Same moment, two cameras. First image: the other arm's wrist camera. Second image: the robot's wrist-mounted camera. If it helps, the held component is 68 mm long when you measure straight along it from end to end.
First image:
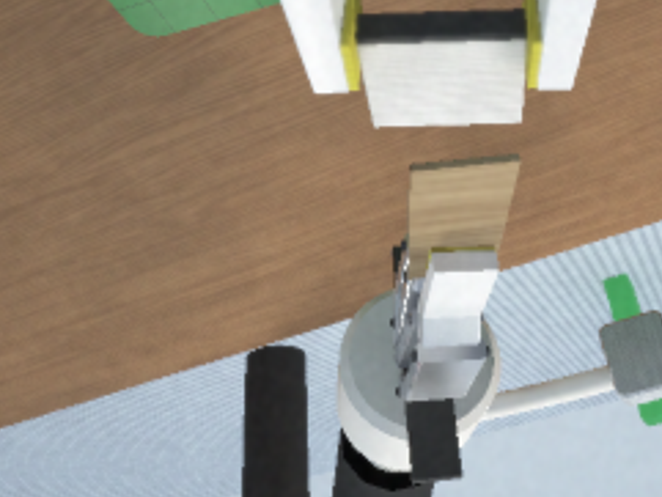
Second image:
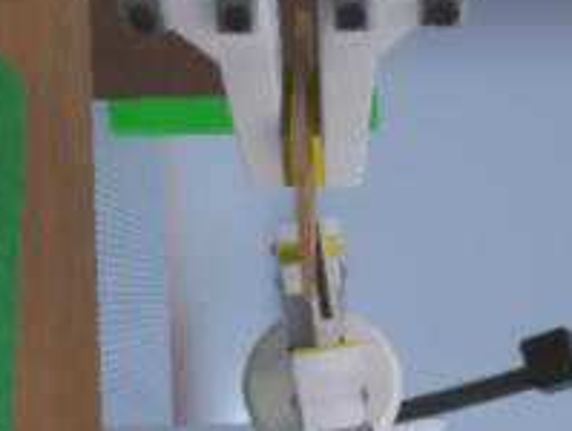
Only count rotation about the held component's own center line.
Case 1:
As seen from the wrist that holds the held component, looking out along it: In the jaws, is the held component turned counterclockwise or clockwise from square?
clockwise

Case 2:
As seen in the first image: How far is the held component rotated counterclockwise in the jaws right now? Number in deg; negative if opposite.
3

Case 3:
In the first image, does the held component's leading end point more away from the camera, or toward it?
toward
